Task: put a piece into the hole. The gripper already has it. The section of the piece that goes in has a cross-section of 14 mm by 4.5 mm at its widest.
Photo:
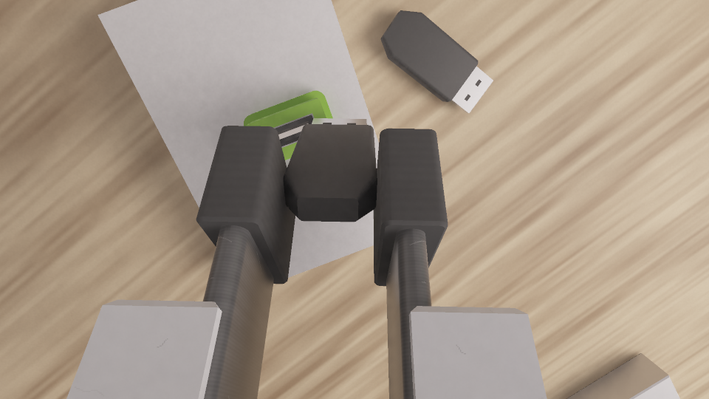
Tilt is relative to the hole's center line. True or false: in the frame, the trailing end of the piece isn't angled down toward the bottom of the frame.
False
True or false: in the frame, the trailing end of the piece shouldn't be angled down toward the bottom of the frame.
True
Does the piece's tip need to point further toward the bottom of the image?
Yes
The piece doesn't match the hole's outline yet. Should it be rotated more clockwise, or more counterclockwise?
It should be rotated more counterclockwise.
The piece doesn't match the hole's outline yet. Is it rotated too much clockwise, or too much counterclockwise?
It's rotated too much clockwise.
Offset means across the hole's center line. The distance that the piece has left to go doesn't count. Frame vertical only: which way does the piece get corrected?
Toward the bottom
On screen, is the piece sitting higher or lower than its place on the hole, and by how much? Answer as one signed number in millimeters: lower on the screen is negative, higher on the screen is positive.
+2 mm
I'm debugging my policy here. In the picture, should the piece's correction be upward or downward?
Downward
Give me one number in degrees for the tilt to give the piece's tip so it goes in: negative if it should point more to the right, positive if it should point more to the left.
+8°
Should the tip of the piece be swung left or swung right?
It should be swung left.
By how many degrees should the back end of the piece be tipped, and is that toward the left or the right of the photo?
8°, toward the right.
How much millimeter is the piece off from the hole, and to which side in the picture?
14 mm to the right
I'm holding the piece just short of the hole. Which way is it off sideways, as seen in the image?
Right.
